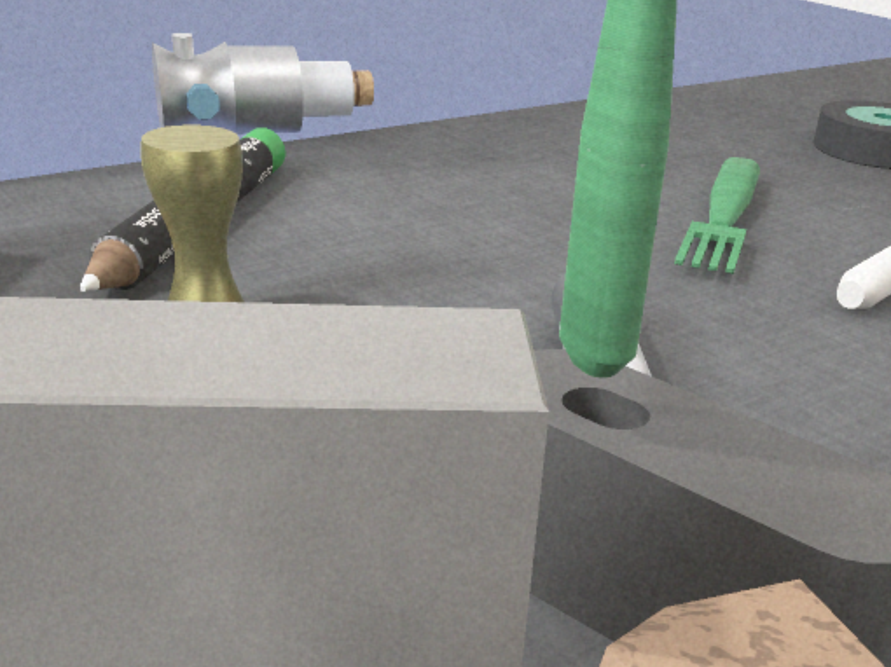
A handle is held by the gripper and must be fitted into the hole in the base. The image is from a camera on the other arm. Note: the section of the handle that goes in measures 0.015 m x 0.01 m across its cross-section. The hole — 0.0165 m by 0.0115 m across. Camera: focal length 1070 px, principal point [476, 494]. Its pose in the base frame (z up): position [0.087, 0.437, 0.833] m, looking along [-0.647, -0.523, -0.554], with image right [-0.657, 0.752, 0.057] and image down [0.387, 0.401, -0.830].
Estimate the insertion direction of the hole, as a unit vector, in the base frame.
[0.00, 0.00, -1.00]

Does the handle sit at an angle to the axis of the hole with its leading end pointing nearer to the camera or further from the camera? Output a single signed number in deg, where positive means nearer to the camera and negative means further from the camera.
0

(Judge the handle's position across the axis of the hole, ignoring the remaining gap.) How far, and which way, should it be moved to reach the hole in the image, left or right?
2.9 mm right

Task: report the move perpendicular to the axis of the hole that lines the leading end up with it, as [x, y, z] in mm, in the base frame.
[-4.6, 0.5, 0.0]

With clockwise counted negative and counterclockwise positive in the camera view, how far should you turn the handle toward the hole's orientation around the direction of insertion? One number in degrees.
+20°

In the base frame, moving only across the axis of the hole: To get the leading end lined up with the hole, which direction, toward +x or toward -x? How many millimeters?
4.6 mm -x

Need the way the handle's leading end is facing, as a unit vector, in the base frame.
[0.00, 0.00, -1.00]

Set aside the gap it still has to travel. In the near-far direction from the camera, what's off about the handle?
It's too near the camera.

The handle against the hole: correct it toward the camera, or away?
away

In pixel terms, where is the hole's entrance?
[605, 407]

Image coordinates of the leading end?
[594, 365]

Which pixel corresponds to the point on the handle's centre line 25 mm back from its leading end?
[613, 221]

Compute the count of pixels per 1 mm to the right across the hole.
5.7

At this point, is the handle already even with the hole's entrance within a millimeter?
No

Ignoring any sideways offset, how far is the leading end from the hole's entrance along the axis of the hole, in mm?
9.6 mm

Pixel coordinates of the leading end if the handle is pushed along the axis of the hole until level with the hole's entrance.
[587, 415]
